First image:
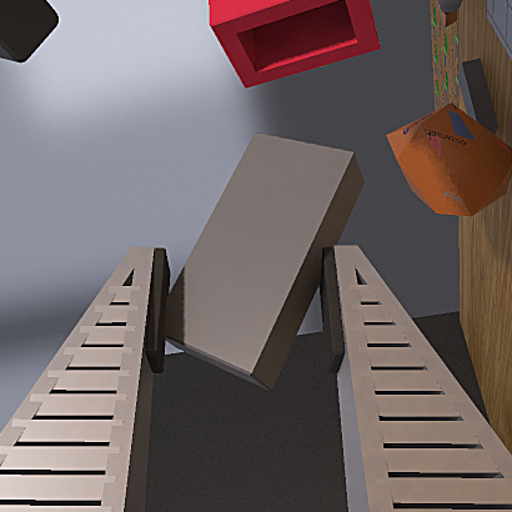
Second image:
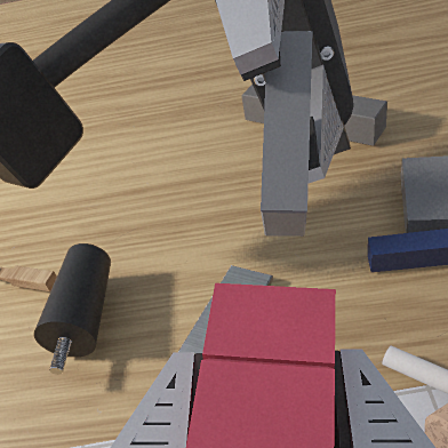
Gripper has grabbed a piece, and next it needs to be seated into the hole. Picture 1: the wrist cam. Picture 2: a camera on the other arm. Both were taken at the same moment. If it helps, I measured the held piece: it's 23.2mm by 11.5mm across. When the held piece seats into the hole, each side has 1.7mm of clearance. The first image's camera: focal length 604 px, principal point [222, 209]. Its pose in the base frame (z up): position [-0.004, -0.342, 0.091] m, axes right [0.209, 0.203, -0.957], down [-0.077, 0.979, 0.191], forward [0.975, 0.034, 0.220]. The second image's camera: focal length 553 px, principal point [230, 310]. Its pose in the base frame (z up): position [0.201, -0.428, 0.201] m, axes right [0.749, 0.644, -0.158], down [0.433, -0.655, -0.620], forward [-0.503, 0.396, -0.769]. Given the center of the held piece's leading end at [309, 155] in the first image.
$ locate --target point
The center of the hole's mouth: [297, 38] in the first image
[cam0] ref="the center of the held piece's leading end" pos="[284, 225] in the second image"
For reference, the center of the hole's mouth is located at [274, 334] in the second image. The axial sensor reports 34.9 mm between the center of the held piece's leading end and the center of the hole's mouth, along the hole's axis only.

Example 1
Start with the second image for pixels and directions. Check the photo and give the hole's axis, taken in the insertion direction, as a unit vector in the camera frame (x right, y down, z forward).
[-0.12, 0.80, -0.58]

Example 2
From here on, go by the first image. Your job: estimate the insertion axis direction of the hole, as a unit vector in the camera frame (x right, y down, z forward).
[-0.03, -0.86, 0.50]

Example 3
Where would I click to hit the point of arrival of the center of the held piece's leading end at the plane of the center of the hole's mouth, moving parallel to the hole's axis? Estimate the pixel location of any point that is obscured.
[295, 38]

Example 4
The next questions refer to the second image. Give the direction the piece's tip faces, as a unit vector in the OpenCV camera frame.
[-0.04, 0.99, -0.12]

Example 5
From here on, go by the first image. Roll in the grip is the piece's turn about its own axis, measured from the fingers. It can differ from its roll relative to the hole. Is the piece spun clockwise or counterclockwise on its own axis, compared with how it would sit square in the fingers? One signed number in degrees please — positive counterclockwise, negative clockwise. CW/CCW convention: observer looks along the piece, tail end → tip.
22.5

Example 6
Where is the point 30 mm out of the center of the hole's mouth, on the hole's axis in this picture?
[309, 136]

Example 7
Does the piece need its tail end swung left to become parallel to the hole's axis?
No

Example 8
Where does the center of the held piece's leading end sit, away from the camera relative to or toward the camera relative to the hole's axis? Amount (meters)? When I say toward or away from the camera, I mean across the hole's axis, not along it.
0.0000 m

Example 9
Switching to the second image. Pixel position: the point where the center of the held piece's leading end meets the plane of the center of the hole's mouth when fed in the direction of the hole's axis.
[274, 333]

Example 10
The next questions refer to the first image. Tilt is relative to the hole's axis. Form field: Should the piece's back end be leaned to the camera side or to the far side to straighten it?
The back end should be leaned 4.3° to the camera side.

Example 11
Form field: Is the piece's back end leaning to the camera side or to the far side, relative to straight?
The back end leans 4.3° to the far side.

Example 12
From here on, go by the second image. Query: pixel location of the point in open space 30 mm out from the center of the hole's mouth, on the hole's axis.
[283, 239]

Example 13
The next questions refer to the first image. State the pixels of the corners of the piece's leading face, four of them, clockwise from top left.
[258, 132], [352, 151], [363, 179], [273, 159]

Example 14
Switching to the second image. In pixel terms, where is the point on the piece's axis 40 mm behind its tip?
[288, 83]
